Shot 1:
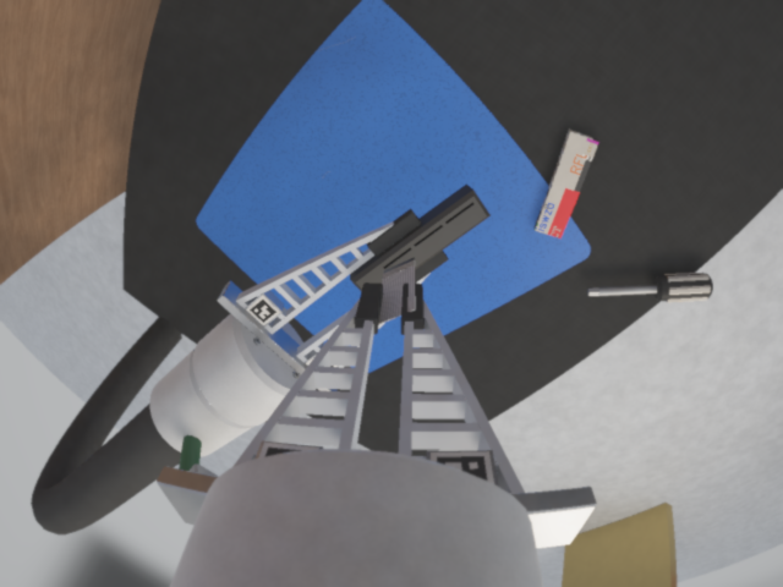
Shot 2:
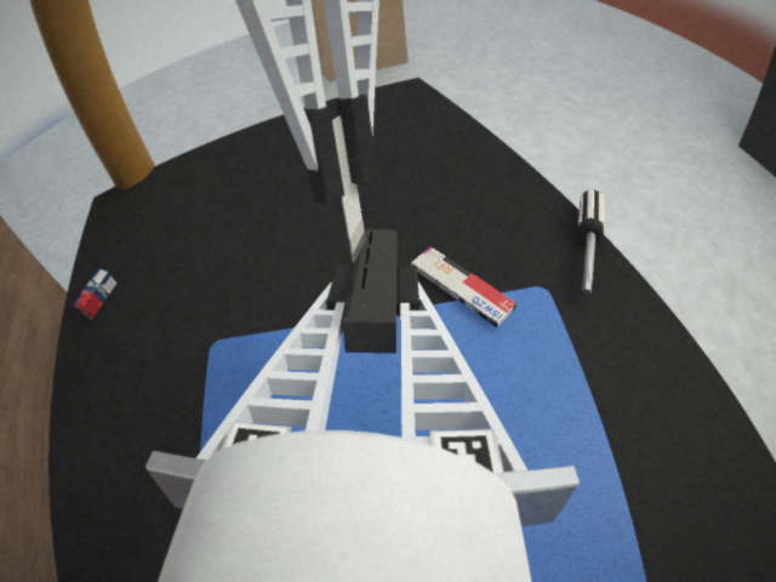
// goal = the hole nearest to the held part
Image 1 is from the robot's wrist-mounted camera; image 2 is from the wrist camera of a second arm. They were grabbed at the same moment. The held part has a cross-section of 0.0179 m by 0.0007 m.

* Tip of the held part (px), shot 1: x=399, y=264
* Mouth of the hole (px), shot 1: x=397, y=258
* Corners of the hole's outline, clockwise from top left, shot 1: x=383, y=267, x=410, y=247, x=411, y=249, x=384, y=268
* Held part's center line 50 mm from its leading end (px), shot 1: x=395, y=313
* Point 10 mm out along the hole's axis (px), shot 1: x=399, y=265
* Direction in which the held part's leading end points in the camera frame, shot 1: [0.05, -0.47, 0.88]
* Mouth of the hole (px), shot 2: x=364, y=276
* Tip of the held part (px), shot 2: x=359, y=250
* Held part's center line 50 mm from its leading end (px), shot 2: x=338, y=126
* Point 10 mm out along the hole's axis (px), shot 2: x=363, y=254
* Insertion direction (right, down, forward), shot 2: [0.00, 0.87, 0.50]
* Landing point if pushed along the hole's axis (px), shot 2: x=360, y=276
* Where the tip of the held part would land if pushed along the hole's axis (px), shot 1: x=396, y=255
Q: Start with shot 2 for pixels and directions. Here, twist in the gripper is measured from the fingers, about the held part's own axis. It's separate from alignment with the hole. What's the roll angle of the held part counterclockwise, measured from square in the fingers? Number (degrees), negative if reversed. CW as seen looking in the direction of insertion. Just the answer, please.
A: 27
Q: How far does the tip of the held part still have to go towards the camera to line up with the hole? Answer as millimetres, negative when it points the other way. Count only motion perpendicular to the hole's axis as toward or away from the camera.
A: 0.8
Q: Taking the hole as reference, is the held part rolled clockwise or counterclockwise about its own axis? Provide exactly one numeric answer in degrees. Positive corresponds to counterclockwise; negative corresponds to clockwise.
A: -10
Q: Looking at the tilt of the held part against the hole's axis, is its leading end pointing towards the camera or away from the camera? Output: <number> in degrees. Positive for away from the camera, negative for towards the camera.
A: 7
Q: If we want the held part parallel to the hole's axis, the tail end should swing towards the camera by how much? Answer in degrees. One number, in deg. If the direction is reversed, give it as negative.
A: -7
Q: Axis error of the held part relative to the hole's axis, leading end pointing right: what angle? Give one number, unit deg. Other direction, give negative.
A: 7
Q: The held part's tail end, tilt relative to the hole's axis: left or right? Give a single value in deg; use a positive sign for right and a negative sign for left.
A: -7
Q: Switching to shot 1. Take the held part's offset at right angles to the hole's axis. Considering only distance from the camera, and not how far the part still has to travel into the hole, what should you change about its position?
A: Move it farther from the camera
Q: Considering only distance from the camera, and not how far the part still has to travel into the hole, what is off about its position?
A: It is too close to the camera
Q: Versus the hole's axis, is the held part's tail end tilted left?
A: Yes
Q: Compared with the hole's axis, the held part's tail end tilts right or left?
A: Left
